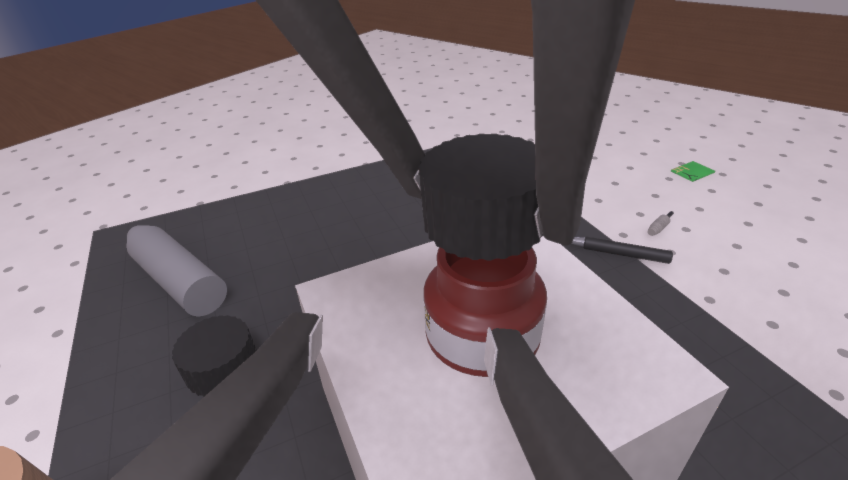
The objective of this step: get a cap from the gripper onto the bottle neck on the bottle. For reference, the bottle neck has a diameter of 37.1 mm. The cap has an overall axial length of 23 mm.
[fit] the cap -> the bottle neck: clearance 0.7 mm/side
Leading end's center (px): (484, 220)
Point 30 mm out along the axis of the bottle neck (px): (489, 184)
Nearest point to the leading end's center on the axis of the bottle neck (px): (487, 220)

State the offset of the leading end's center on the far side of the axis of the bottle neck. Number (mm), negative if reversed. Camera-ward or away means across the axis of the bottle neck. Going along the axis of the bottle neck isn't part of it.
0.1
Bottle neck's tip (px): (486, 254)
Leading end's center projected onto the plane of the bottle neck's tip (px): (483, 254)
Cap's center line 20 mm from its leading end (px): (485, 171)

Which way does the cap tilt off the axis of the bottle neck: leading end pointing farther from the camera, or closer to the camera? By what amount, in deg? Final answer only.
Farther, 1.4 degrees

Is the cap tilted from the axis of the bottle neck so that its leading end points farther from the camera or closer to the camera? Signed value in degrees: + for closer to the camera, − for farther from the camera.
-1.4
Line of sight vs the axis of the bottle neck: 51.1 degrees
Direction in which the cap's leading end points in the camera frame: [0.08, 0.78, 0.61]
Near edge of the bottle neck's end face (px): (484, 287)
